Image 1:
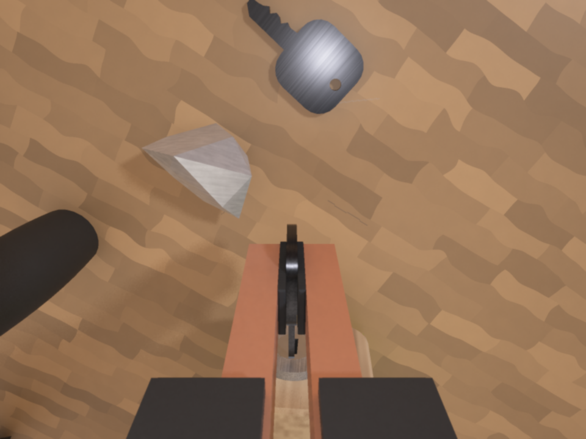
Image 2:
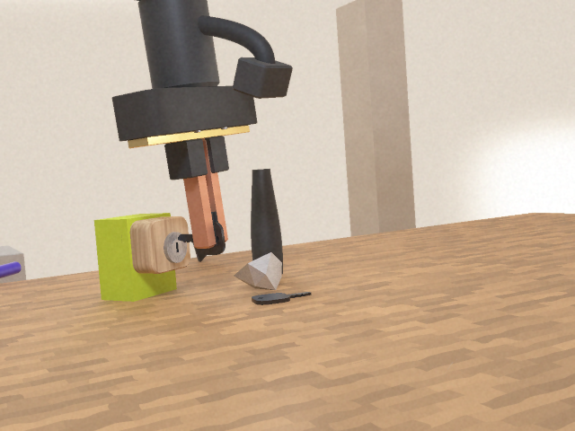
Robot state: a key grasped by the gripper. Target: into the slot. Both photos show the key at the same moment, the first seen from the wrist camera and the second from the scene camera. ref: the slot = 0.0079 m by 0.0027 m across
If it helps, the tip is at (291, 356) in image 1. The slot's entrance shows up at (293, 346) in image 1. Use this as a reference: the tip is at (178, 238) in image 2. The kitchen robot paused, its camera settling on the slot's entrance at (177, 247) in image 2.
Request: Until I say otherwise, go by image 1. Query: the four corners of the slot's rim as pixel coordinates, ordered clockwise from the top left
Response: (290, 338), (298, 338), (297, 354), (289, 354)

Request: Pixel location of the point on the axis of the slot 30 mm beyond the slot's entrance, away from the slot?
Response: (294, 270)

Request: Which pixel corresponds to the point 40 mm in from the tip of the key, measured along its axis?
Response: (291, 246)

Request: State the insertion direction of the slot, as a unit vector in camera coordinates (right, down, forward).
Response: [0.00, 0.92, 0.39]

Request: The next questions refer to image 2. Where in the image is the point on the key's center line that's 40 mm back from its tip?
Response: (219, 238)

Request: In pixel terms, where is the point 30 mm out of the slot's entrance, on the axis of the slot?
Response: (207, 247)

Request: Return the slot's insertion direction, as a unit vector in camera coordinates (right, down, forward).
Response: [-0.86, 0.03, 0.52]

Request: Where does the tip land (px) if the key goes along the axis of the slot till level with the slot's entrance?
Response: (176, 238)

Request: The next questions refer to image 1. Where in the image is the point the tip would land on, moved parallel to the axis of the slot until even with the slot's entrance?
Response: (291, 360)

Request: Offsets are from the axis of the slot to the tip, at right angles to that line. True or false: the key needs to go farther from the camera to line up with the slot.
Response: True

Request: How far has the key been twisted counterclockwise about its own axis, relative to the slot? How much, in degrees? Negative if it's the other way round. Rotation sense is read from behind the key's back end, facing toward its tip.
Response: 4

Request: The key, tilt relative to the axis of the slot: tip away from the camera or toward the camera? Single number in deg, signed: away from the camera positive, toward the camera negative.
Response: 0
